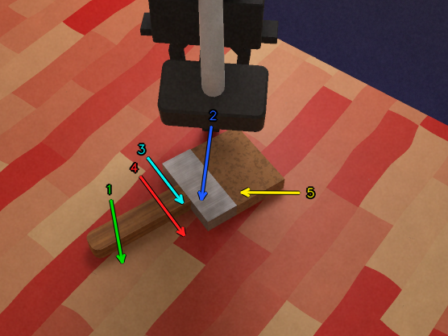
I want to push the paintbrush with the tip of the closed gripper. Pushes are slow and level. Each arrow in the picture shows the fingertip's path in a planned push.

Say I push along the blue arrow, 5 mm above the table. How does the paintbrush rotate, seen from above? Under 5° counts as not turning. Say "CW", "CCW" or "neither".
CW
